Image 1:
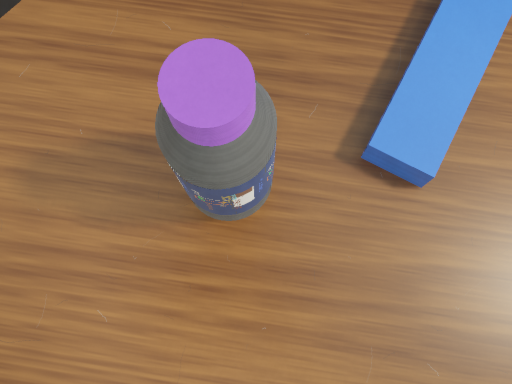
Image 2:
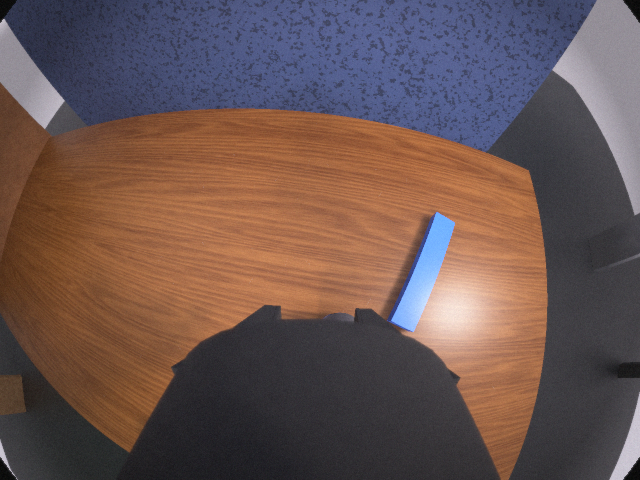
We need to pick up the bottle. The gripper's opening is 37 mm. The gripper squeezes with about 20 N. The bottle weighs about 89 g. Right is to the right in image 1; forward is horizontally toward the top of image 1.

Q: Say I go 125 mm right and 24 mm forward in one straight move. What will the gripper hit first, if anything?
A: Nothing
